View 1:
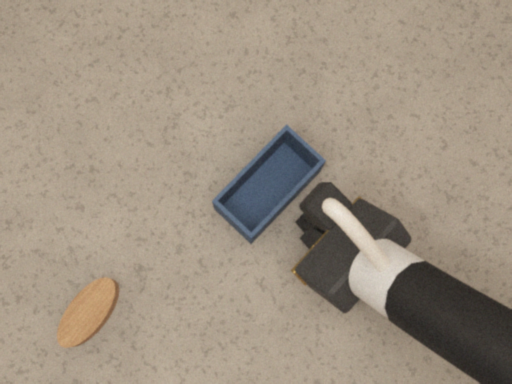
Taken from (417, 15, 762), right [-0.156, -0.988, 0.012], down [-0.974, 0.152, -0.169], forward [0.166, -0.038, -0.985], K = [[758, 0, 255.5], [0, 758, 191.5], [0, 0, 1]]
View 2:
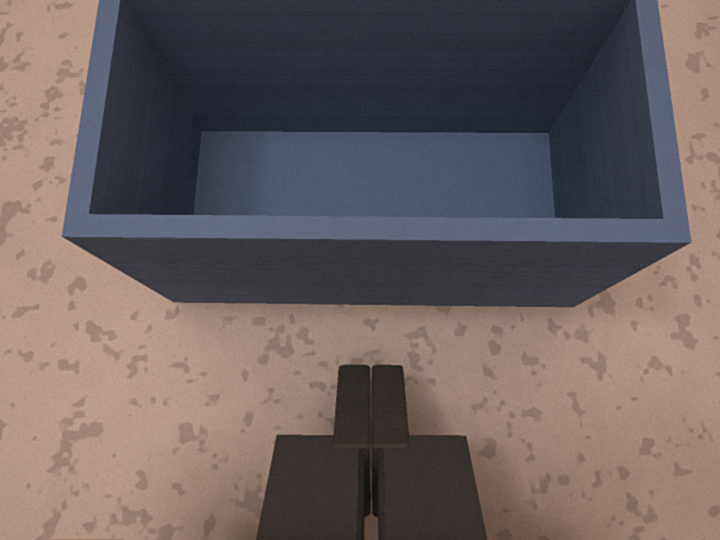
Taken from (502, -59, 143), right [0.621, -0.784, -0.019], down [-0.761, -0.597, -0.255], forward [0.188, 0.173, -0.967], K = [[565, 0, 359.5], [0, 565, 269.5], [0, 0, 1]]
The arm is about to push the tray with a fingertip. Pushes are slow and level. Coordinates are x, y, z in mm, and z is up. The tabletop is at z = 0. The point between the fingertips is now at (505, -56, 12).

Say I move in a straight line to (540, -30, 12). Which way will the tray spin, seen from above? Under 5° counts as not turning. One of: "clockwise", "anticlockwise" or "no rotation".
no rotation
